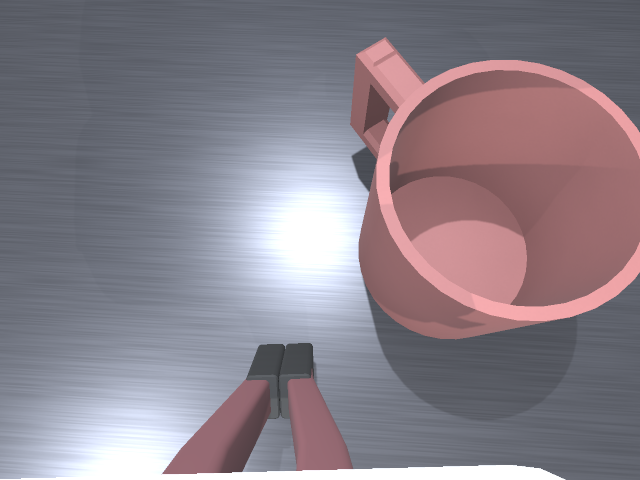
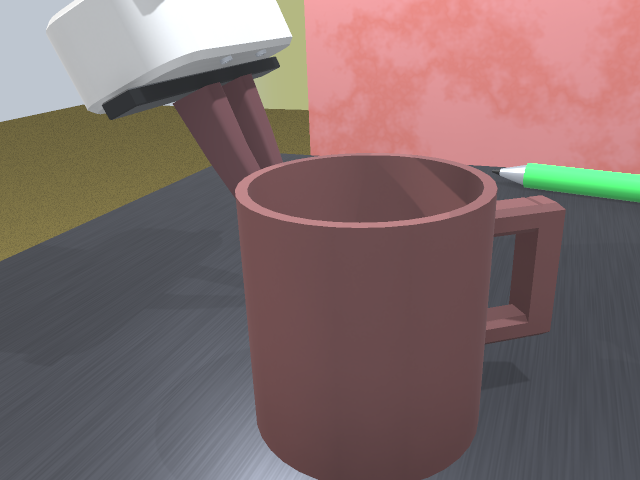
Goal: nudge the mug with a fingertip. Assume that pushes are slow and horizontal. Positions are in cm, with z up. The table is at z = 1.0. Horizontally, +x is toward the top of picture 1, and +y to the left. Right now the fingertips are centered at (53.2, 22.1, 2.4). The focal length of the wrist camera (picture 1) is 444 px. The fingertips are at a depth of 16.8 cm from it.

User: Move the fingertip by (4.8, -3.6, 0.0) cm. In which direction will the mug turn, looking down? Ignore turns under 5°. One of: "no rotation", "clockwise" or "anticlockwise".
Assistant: clockwise

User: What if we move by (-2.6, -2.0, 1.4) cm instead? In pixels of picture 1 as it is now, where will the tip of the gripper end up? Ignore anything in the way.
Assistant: (340, 442)

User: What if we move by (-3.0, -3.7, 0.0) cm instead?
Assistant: (387, 450)

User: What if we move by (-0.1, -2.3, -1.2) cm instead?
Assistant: (346, 364)

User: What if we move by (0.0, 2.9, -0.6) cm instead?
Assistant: (212, 362)
